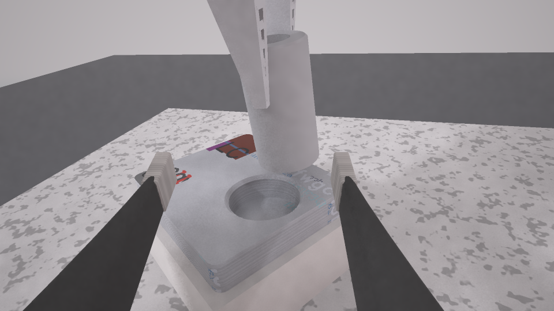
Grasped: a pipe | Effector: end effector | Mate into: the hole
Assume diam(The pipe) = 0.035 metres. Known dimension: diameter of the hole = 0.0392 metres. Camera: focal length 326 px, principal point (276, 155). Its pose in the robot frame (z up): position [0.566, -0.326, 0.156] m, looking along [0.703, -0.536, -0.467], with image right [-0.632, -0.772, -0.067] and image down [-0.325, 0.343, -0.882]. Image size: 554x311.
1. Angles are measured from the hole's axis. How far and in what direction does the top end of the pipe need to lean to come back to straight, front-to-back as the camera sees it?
3° away from the camera
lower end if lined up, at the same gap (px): (262, 173)

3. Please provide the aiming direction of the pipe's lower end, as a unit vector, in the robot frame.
[-0.01, -0.10, -0.99]
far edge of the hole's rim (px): (264, 176)
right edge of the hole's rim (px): (300, 191)

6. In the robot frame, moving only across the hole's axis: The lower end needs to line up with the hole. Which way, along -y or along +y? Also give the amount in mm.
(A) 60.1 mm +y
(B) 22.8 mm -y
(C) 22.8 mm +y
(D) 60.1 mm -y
C

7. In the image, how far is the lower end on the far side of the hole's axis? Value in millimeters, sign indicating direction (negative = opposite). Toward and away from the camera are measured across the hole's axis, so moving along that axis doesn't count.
17.9

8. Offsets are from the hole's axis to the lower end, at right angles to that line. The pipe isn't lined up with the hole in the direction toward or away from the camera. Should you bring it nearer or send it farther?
Nearer
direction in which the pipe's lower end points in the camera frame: [0.15, 0.85, 0.51]
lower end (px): (288, 155)
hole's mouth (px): (264, 194)

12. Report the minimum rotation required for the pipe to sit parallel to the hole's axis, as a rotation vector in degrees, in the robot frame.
[6, -1, 0]
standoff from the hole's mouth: 13.4 mm

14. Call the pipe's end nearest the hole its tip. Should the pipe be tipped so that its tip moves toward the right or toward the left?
Its tip should move toward the left.
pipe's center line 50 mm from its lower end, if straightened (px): (283, 67)
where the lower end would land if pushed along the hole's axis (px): (289, 175)
